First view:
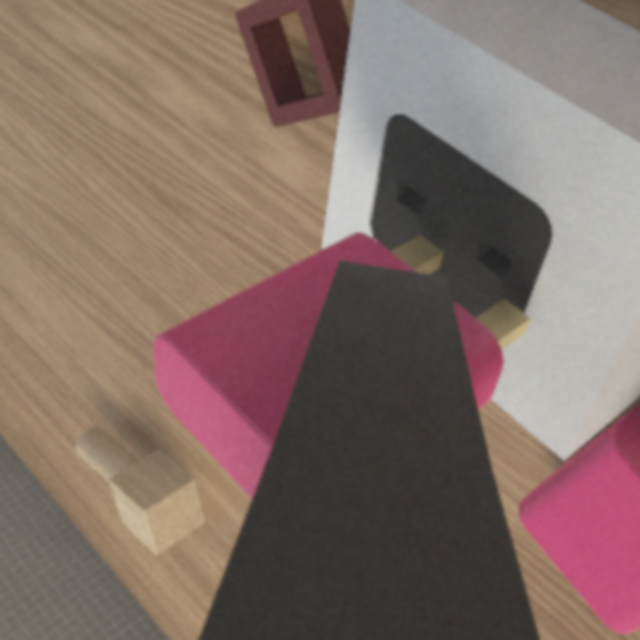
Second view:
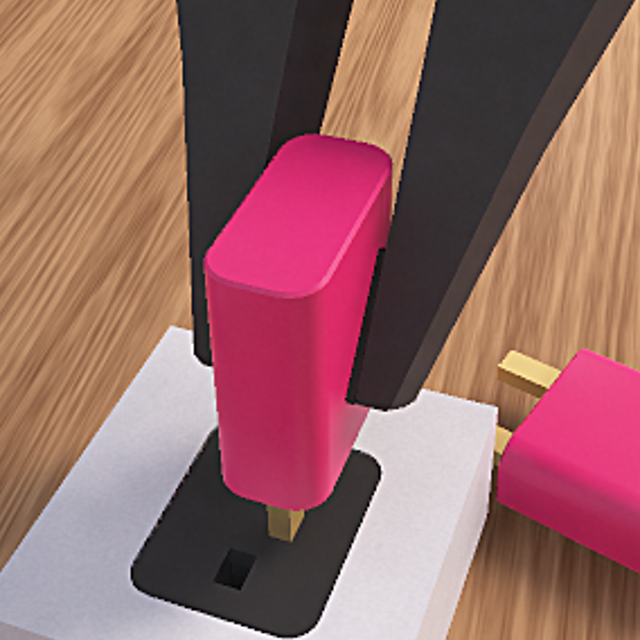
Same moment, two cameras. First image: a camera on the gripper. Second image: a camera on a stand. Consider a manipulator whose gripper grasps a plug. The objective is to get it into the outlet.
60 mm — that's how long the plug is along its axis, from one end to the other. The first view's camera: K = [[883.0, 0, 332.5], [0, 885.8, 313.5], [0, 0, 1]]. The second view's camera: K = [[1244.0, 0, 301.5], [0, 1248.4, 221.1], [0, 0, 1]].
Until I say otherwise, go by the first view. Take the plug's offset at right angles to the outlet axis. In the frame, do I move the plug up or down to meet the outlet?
up
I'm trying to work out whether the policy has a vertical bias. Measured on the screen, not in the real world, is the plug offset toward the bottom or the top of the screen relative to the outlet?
Bottom
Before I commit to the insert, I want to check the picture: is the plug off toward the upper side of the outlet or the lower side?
It's off toward the lower side in the picture.
